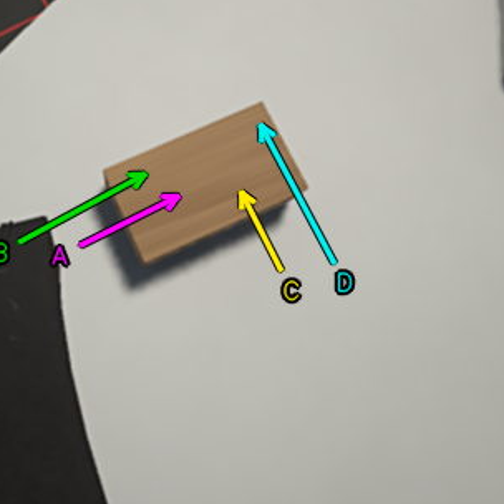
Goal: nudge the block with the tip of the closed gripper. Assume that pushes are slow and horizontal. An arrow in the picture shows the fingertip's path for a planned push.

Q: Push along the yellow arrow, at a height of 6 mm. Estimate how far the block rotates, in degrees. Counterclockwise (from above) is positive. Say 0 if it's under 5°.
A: 15
